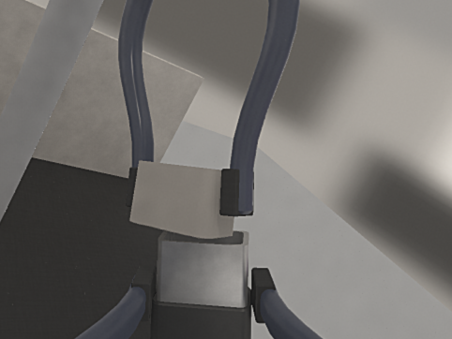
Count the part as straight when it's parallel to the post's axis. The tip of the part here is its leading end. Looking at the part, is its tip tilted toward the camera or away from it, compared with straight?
toward

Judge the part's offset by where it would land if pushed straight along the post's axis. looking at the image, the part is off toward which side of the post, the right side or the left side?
the left side

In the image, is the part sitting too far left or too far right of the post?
Left

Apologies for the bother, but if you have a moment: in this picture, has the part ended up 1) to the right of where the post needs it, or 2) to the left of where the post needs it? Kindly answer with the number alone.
2

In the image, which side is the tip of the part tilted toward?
Left
